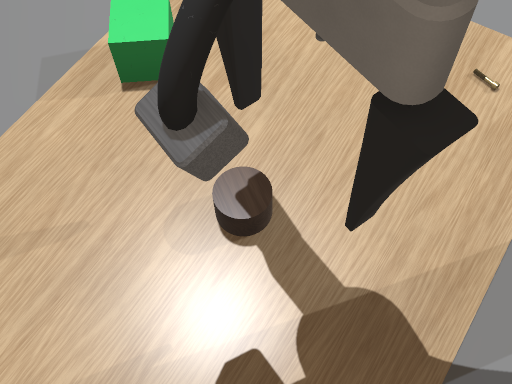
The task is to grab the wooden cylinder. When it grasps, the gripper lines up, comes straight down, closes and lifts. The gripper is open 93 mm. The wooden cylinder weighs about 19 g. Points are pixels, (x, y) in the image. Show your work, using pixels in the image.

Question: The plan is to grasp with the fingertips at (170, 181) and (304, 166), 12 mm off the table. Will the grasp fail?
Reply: Way in: clear.
The fingers overlap it by 14 mm from their tips.
They meet a corner or a slope.
That's too steep for friction to hold.
Answer: Yes.
